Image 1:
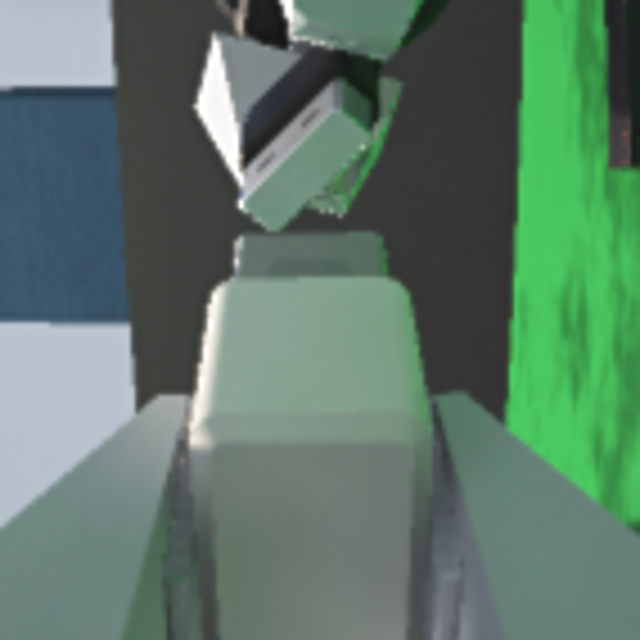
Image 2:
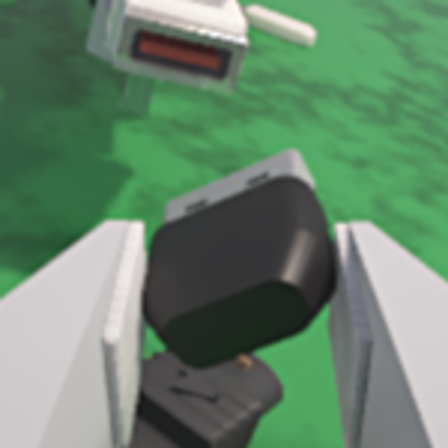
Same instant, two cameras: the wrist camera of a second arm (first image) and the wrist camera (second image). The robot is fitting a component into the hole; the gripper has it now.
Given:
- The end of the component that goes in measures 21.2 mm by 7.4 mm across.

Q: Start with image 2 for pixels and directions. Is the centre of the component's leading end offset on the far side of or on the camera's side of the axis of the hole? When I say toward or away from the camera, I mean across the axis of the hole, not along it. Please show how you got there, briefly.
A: Image 2: leading end at (238, 196), hole at (180, 55)
Image 1: leading end at (305, 172), hole at (311, 363)
Let g be the gap along the axis, d the offset away from image 2's camera, and s the offset to the right in image 2
s ≈ 3.8 mm
In image 2 it looks 21.4 mm out along the axis: 0.33 g + 0.94 d - 0.03 s = 21.4
In image 1 it looks 26.5 mm out along the axis: 0.48 g - 0.41 d - 0.77 s = 26.5
Solving: g = 62.2 mm, d = 1.1 mm
Answer: Far side
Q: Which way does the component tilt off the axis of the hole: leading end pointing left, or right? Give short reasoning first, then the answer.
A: Leading end at (238, 196)
30 mm back along its center line: (237, 322)
If it were straight, that would be at (274, 320)
The difference has a component of 36.3 px left
At about 8.93 px/mm, that's 36.3 / 8.93 = 4.1 mm
Its tail end leans asin(4.1 / 30) = 8° that way, so its leading end points right
Answer: Right
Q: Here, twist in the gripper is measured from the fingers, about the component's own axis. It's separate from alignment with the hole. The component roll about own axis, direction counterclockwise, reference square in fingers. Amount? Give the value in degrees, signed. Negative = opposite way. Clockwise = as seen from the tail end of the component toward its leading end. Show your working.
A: Across its leading end, its midline runs from (173, 223) to (306, 166)
Square in the fingers, that would run from (164, 195) to (312, 196)
So it's rolled about 27° counterclockwise
Answer: 27
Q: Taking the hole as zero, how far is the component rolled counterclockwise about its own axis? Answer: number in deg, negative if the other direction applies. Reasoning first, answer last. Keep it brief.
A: Across its leading end, its midline runs from (173, 223) to (306, 166)
Matched to the hole, that would run from (167, 177) to (309, 213)
So it's rolled about 42° counterclockwise
Answer: 42
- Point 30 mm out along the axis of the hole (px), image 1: (310, 236)
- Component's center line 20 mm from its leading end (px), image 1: (310, 111)
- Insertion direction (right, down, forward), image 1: [0.00, 0.29, -0.96]
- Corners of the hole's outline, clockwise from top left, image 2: (135, 27), (234, 50), (224, 83), (126, 61)
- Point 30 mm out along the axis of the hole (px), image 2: (192, 109)
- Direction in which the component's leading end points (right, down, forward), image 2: [0.02, -0.32, 0.95]
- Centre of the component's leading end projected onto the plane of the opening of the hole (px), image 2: (199, 57)
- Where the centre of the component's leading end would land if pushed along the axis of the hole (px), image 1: (304, 400)
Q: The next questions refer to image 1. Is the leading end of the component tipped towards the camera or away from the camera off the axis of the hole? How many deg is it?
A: 8° away
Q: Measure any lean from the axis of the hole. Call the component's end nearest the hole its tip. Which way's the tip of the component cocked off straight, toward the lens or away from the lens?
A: Away
